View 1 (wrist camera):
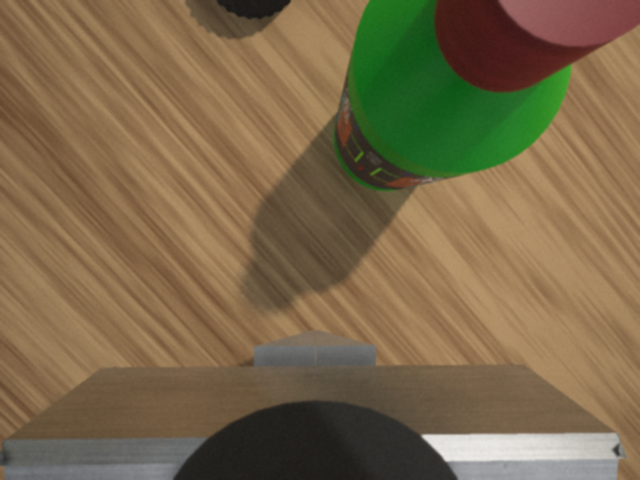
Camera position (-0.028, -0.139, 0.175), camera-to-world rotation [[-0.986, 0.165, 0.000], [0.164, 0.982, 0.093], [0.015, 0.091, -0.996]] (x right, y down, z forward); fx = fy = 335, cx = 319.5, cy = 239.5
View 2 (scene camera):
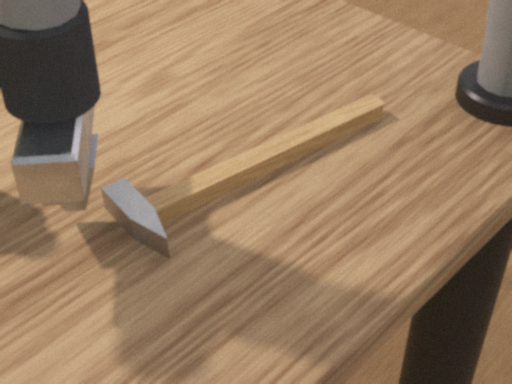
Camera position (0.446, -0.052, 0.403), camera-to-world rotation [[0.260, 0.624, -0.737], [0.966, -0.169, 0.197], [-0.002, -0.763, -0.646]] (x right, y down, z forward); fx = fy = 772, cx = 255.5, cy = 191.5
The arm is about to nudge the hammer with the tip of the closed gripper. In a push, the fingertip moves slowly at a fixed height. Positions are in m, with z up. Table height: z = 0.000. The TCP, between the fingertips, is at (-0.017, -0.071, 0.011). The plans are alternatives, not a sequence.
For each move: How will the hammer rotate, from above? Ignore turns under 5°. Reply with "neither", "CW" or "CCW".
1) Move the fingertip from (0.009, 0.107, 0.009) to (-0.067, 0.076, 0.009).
CCW
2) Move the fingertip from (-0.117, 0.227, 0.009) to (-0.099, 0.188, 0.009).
neither
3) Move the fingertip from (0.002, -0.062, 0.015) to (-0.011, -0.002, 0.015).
neither
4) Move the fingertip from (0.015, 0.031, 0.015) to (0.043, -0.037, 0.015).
CW
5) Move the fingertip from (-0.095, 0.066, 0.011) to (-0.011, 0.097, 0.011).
CW
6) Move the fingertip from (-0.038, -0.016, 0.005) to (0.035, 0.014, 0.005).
CW
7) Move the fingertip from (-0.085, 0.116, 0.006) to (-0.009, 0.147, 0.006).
CW
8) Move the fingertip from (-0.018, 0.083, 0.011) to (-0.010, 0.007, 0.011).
CCW
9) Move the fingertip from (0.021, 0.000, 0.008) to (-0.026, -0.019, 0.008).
CW
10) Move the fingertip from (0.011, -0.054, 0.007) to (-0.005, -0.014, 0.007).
neither
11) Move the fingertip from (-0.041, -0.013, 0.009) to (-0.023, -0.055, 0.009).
CCW
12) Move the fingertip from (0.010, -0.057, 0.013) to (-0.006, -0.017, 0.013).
neither
